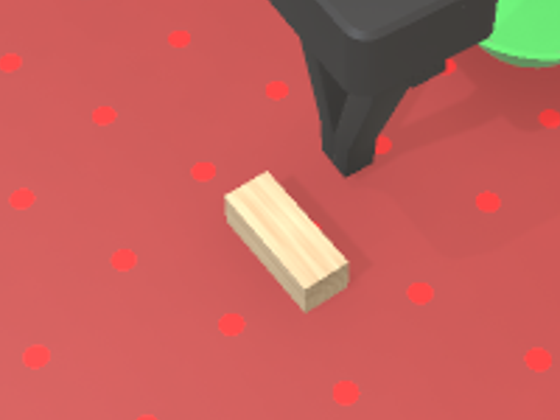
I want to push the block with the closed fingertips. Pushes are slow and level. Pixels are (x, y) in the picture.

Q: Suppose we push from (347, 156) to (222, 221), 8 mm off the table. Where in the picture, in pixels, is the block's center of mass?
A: (285, 241)

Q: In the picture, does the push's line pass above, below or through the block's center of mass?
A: Above it

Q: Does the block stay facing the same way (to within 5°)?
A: No.
